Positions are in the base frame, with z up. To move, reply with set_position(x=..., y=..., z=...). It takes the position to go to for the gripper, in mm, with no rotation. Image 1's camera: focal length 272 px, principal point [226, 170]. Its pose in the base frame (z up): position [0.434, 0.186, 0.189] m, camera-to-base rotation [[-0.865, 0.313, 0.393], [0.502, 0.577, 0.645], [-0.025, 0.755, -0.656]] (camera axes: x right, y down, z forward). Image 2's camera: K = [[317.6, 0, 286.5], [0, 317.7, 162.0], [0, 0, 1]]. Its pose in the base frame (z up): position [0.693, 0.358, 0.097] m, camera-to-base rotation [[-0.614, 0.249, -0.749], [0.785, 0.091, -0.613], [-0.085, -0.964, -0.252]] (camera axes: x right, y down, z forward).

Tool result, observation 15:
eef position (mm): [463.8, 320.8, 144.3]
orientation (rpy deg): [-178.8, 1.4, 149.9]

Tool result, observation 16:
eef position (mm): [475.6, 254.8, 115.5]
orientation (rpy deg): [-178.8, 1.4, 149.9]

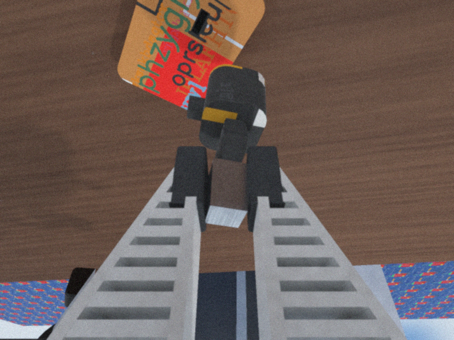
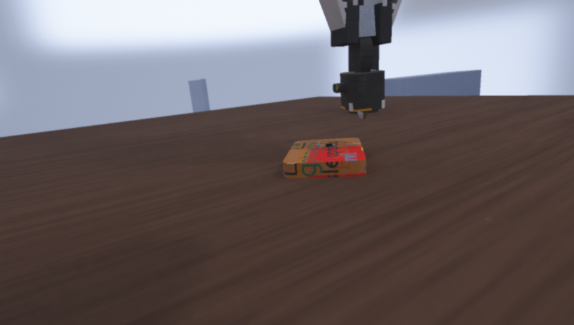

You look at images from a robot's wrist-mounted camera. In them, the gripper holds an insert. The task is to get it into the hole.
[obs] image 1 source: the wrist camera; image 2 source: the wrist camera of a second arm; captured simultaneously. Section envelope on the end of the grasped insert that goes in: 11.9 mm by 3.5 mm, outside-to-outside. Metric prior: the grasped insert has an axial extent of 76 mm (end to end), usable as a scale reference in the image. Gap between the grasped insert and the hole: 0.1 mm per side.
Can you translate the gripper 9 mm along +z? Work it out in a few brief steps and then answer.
Now at [475.6, 254.8, 115.5]
Move by [0.0, 0.0, 9.0]
x: 475.6 + 0.0 = 475.6
y: 254.8 + 0.0 = 254.8
z: 115.5 + 9.0 = 124.5
Answer: set_position(x=475.6, y=254.8, z=124.5)
